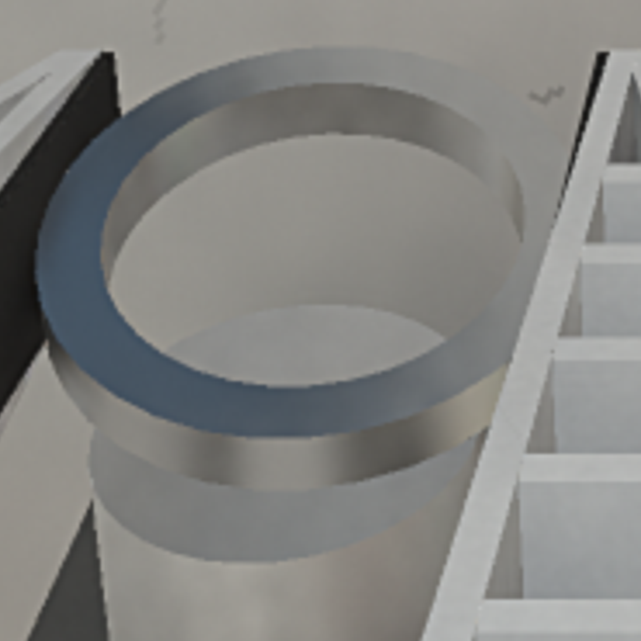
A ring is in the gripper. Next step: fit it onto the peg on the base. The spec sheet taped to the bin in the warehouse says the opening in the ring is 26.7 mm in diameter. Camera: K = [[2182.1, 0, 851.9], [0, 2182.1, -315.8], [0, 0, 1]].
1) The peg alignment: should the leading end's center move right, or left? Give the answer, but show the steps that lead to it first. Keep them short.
Leading end at (319, 275), peg at (289, 423)
Gap along the axis ≈ 11.7 mm
Pushed straight on, it lands at (330, 419)
Its miss has a component of 40.8 px right
Scale that way ≈ 15.31 px/mm
Offset = 40.8 / 15.31 = 2.7 mm
So: Left
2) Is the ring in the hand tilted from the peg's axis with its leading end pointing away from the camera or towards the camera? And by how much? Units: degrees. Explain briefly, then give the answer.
If it were straight, the ring would be seen about 55° from end-on
It's seen about 44° from end-on
Its tail end leans 55 - 44 = 11° towards the camera, so its leading end points away from the camera
So: Away, 11°
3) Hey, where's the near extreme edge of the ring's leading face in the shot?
(337, 488)
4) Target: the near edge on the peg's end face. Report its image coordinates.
(298, 558)
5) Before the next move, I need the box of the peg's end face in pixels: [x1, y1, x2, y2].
[89, 305, 482, 562]
